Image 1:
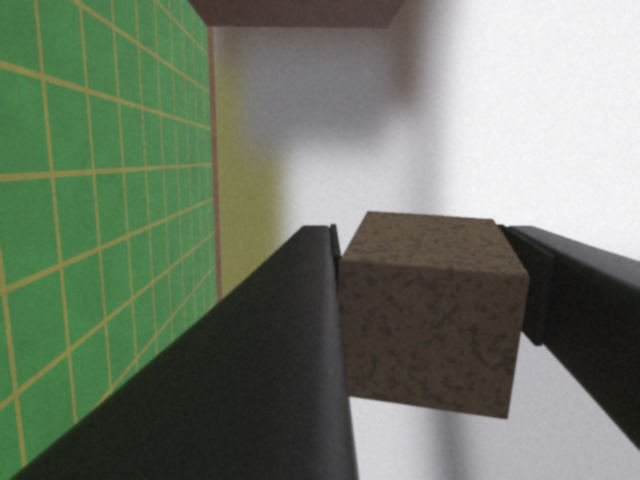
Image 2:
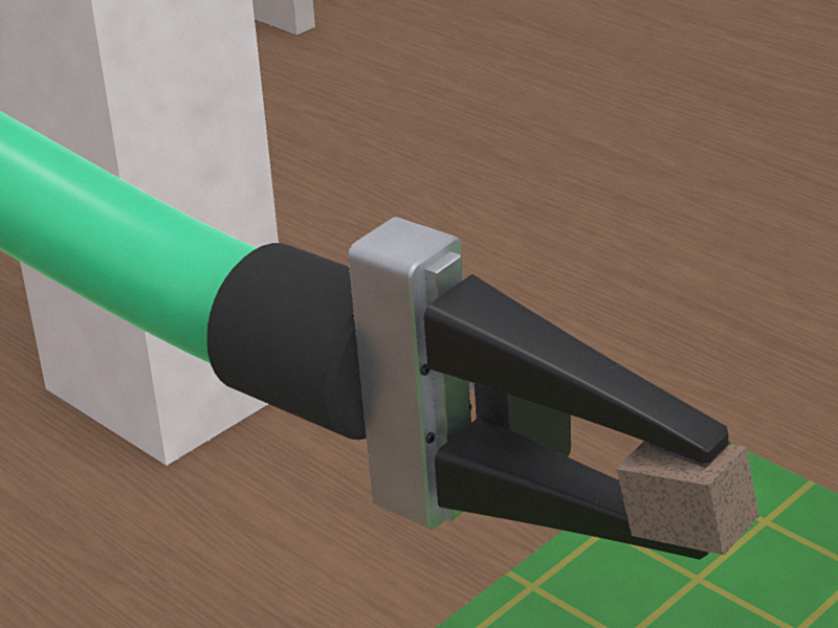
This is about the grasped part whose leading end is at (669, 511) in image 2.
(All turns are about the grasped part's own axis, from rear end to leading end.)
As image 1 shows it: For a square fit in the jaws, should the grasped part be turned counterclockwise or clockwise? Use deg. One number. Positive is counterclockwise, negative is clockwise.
12
